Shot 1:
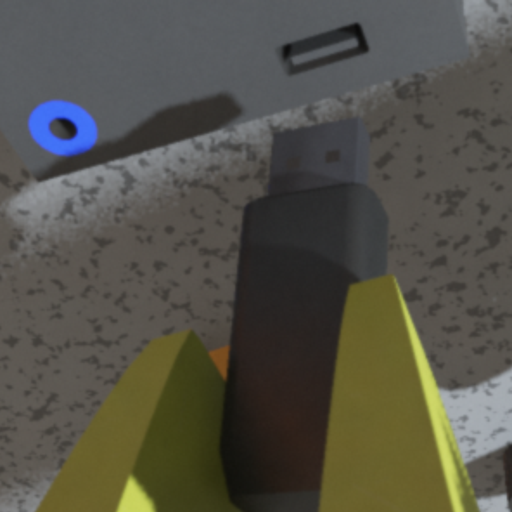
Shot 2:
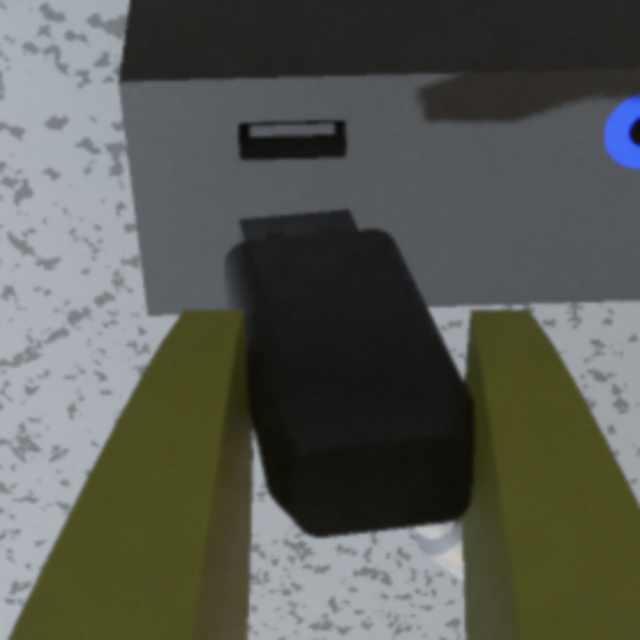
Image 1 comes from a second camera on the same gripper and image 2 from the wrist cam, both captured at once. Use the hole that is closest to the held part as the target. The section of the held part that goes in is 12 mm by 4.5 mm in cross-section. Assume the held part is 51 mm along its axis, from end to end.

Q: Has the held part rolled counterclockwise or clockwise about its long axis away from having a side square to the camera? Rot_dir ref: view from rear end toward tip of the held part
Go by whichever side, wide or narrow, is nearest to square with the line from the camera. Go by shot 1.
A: Counterclockwise
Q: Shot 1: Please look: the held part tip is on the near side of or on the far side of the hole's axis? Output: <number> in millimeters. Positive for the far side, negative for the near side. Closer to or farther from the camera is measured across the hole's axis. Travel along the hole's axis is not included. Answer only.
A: -0.2
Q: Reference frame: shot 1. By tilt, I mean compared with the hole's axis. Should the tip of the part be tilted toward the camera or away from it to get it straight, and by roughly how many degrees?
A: Away from the camera, 13°
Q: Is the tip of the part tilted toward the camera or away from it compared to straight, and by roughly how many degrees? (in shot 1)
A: Toward the camera, 13°
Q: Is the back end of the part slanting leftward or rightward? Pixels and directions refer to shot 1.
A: It slants leftward.
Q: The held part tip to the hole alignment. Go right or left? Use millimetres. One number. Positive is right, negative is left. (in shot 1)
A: 0.0
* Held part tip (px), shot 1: (321, 133)
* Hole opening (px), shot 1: (322, 49)
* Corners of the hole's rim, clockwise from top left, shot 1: (273, 48), (359, 21), (370, 51), (286, 77)
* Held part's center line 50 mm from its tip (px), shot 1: (295, 498)
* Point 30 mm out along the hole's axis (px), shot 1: (321, 195)
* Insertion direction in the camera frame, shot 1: [0.02, -0.80, 0.60]
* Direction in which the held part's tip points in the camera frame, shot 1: [0.07, -0.91, 0.40]
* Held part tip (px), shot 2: (295, 232)
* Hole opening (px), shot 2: (292, 140)
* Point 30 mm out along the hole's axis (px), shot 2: (297, 298)
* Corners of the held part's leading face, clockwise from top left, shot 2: (237, 218), (350, 208), (351, 247), (240, 257)
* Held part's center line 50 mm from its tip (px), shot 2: (382, 481)
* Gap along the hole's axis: 18.4 mm
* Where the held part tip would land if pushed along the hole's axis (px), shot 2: (292, 141)
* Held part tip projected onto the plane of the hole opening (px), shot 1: (322, 49)
